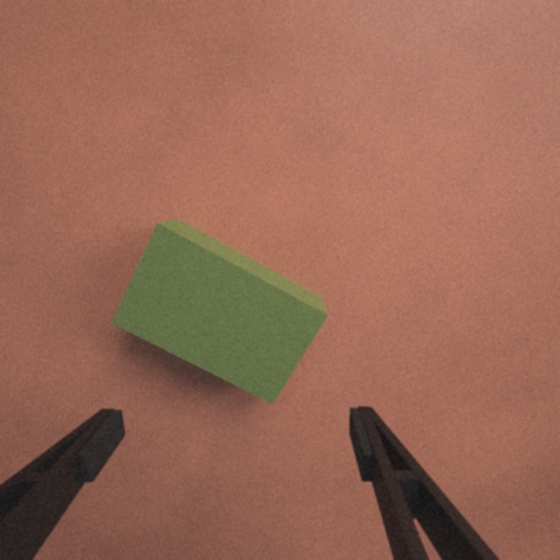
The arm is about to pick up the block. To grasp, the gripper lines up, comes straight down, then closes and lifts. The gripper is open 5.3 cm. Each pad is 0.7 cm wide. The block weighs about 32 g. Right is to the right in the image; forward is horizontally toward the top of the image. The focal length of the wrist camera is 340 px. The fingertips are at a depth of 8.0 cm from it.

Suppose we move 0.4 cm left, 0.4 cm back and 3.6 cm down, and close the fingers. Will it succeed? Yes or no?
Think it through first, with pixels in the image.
Open fingertips: (164, 366) and (319, 364)
Their height above the table: 0.9 cm
Way in: clear.
The fingers overlap it by 1.0 cm from their tips.
They meet a corner or a slope.
That's too steep for friction to hold.
Answer: No

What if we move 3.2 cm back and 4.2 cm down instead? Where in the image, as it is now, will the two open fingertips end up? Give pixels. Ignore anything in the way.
(185, 424) and (325, 423)

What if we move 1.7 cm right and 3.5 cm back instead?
(204, 539) and (409, 540)
